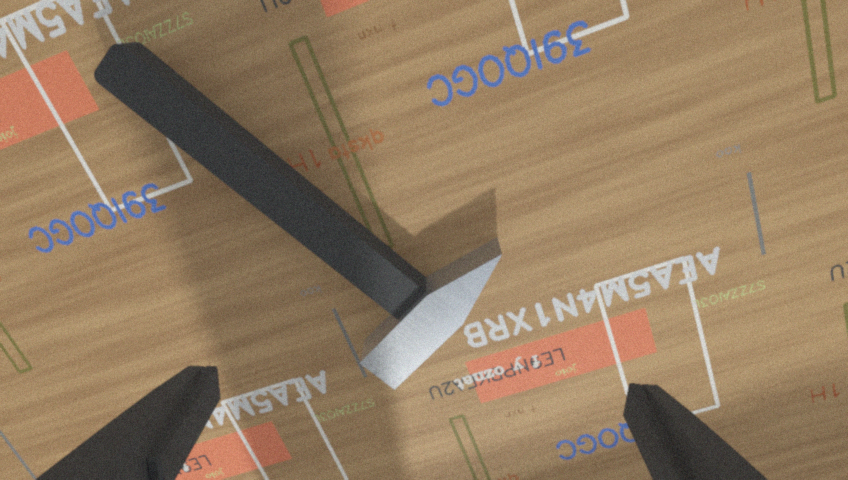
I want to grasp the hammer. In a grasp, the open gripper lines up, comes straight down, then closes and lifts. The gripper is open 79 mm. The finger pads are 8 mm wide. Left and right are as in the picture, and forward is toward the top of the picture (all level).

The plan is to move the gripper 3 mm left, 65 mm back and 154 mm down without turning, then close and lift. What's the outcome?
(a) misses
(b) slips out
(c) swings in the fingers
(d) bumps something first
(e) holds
e

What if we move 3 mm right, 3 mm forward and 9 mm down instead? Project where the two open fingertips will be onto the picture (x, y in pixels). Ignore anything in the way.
[246, 343] and [626, 358]

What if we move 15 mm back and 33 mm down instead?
[272, 357] and [580, 369]

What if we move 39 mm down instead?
[271, 294] and [580, 307]

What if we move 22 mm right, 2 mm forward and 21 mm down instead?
[346, 323] and [696, 337]

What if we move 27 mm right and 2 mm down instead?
[361, 376] and [762, 393]

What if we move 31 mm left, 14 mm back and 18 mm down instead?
[120, 387] and [458, 401]
